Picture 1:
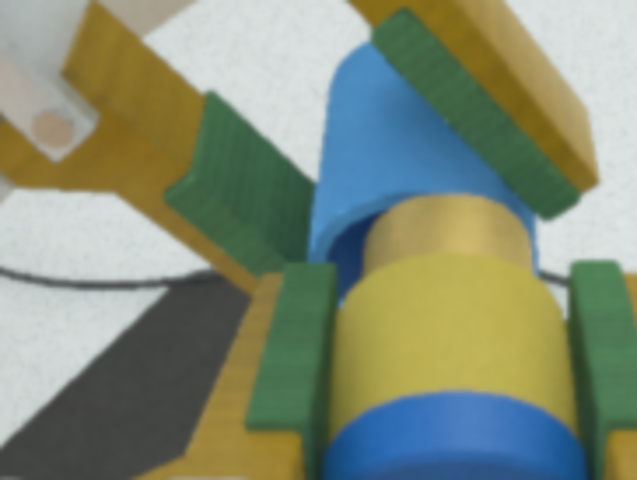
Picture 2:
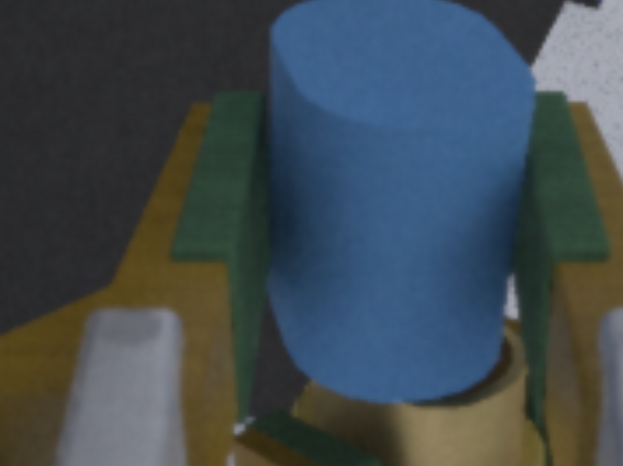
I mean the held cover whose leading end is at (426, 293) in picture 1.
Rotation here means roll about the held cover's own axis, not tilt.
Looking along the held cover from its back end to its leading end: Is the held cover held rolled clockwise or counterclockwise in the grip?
Counterclockwise

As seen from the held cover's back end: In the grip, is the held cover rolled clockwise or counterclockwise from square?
Counterclockwise

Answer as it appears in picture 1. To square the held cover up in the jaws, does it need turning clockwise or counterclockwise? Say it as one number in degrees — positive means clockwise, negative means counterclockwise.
-16

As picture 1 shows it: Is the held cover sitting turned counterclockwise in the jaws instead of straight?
No
